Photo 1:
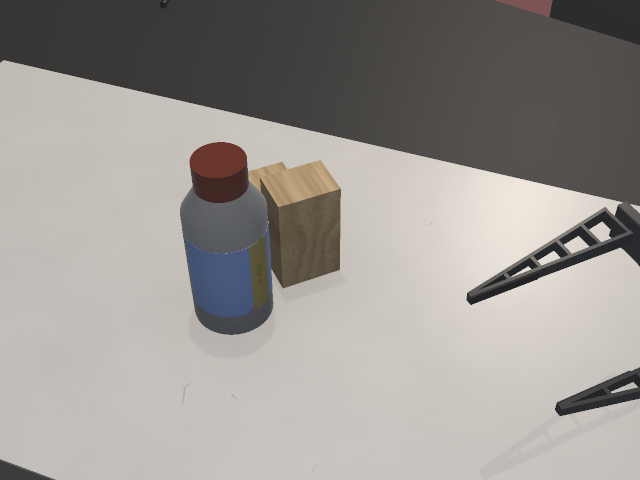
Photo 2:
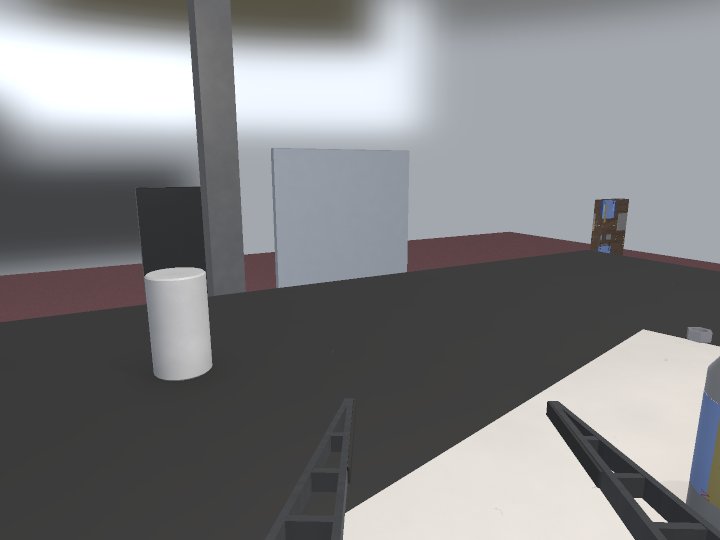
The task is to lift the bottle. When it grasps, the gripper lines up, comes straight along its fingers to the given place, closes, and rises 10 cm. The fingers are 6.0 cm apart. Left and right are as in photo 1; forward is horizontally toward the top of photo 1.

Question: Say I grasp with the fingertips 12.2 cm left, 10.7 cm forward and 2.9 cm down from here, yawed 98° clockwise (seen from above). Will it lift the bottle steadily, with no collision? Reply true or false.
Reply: true
